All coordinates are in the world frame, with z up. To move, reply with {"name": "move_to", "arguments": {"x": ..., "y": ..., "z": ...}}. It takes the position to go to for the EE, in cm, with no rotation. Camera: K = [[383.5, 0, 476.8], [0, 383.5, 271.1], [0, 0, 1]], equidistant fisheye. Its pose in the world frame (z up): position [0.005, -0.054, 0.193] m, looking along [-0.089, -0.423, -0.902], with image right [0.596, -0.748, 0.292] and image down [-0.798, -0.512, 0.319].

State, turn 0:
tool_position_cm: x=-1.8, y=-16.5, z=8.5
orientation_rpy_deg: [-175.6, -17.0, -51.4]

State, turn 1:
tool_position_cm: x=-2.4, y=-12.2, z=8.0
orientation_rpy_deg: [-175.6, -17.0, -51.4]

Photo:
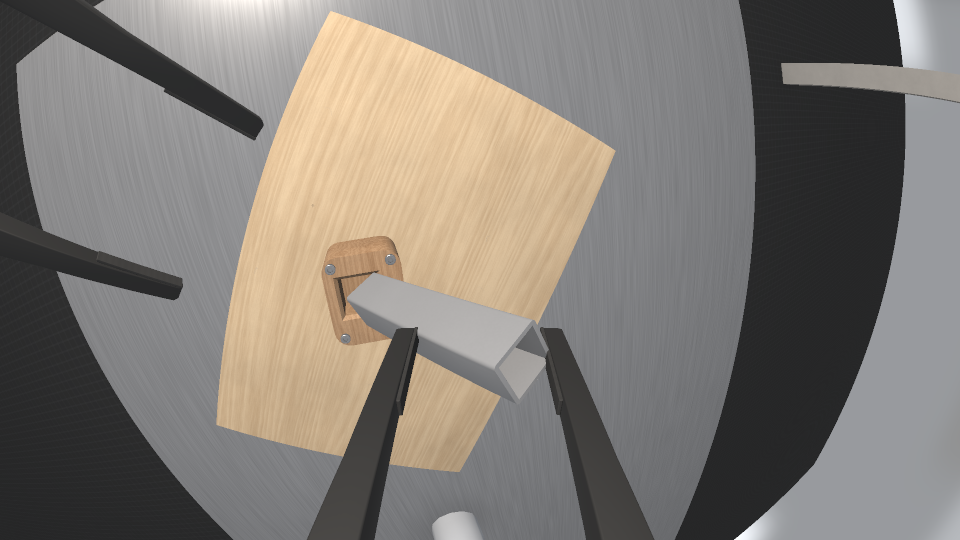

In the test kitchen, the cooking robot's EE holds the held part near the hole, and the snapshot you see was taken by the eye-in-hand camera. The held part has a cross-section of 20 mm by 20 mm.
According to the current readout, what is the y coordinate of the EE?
-12.2
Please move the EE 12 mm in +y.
{"name": "move_to", "arguments": {"x": -2.4, "y": -11.0, "z": 8.0}}
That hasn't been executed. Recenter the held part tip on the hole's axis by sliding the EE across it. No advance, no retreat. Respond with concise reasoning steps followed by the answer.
Now at x=-2.4, y=-12.2, z=8.0
Move by x=-0.7, y=0.2, z=0.0
x: -2.4 - 0.7 = -3.1
y: -12.2 + 0.2 = -12.0
z: 8.0 + 0.0 = 8.0
=> {"name": "move_to", "arguments": {"x": -3.1, "y": -12.0, "z": 8.0}}
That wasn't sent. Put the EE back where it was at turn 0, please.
{"name": "move_to", "arguments": {"x": -1.8, "y": -16.5, "z": 8.5}}
